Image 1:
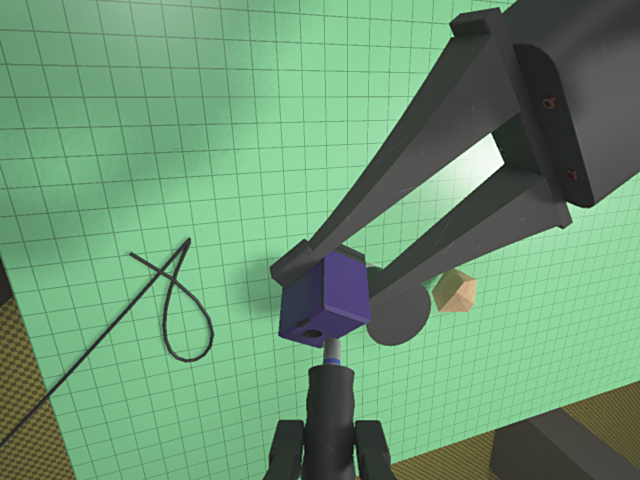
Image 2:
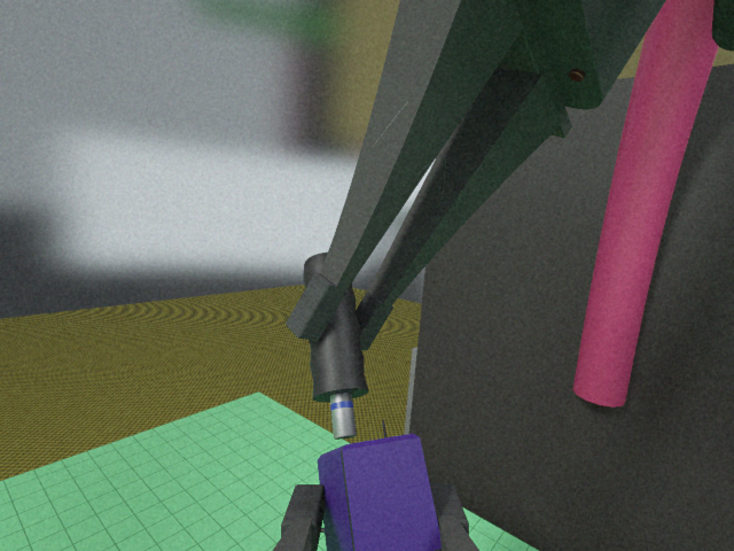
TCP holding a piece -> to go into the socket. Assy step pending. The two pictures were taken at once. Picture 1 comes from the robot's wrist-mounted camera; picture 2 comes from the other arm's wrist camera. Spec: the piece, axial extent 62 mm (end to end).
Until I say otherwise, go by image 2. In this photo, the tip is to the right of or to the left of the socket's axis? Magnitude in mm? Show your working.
Tip at (345, 437), socket at (364, 445)
Gap along the axis ≈ 3.0 mm
Pushed straight in, it lands at (346, 447)
Its miss has a component of 18.0 px to the left
Scale that way ≈ 3.2 px/mm
Offset = 18.0 / 3.2 = 5.6 mm
Final answer: 5.6 mm left

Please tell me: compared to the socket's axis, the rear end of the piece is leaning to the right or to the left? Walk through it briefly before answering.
Tip at (345, 437)
30 mm back along its center line: (335, 344)
If it were straight, that would be at (332, 344)
The difference has a component of 2.4 px to the right
At about 2.93 px/mm, that's 2.4 / 2.93 = 0.8 mm
Its rear end leans asin(0.8 / 30) = 2° that way, so its tip points to the left
Final answer: right

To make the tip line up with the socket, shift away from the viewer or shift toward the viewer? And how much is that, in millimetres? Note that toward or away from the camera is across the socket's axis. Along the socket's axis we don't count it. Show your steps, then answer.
Image 2: tip at (345, 437), socket at (364, 445)
Image 1: tip at (332, 341), socket at (312, 333)
Let g be the gap along the axis, d the offset away from image 2's camera, and s the offset to the right in image 2
s ≈ -5.6 mm
In image 2 it looks 3.3 mm out along the axis: 1.0 g - 0.05 d = 3.3
In image 1 it looks 8.4 mm across the axis (right is positive): -0.76 d - 0.65 s = 8.4
Solving: g = 3.0 mm, d = -6.3 mm
Final answer: 6.3 mm away

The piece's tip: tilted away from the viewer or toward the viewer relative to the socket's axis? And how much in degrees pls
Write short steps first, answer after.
Tip at (345, 437)
30 mm back along its center line: (335, 344)
If it were straight, that would be at (332, 344)
The difference has a component of 0.8 px away from the viewer
At about 0.84 px/mm, that's 0.8 / 0.84 = 1.0 mm
Its rear end leans asin(1.0 / 30) = 2° that way, so its tip points toward the viewer
Final answer: 2 degrees toward
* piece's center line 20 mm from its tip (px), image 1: (330, 391)
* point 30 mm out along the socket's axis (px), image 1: (310, 411)
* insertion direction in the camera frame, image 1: [0.01, -0.77, 0.63]
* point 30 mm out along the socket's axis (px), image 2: (350, 354)
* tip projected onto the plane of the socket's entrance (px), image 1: (332, 334)
